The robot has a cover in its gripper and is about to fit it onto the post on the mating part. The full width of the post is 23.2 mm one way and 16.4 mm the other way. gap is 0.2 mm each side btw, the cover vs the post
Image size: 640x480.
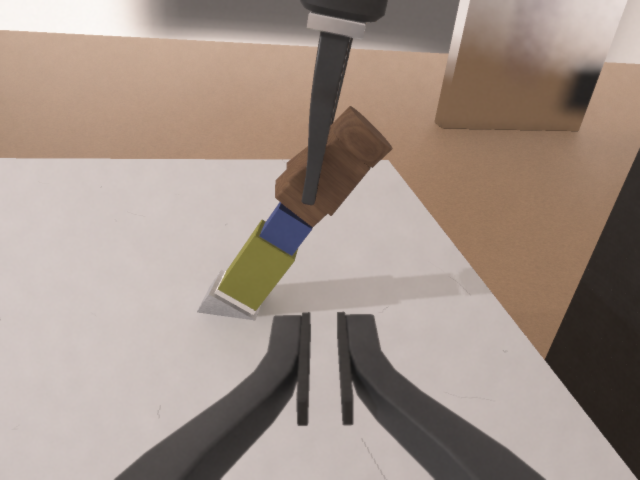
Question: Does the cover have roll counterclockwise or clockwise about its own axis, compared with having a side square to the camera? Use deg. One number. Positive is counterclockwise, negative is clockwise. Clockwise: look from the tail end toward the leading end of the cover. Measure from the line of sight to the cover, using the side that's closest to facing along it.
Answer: 21
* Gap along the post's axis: 3.9 mm
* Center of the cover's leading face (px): x=294, y=203
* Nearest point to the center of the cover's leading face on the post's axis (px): x=301, y=207
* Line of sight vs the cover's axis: 70 degrees
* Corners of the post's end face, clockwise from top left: x=283, y=196, x=315, y=216, x=312, y=229, x=278, y=208
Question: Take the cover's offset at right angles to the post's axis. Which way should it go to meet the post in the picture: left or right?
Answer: Right
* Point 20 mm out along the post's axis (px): x=315, y=187
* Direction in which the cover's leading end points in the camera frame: [-0.69, 0.63, 0.36]
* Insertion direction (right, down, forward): [-0.54, 0.69, 0.48]
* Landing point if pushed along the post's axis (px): x=290, y=208
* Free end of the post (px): x=297, y=212
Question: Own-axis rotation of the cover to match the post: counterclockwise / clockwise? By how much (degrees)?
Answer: Clockwise, 9 degrees
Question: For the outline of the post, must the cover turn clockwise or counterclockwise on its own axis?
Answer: Clockwise
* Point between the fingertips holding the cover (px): x=312, y=188
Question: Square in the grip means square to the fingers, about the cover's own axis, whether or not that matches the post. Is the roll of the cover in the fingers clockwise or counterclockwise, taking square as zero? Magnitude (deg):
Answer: Counterclockwise, 8 degrees
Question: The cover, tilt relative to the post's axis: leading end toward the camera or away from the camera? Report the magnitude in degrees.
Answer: Toward, 7 degrees
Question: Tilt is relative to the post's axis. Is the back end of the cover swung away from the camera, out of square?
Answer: Yes
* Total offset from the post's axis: 4.9 mm
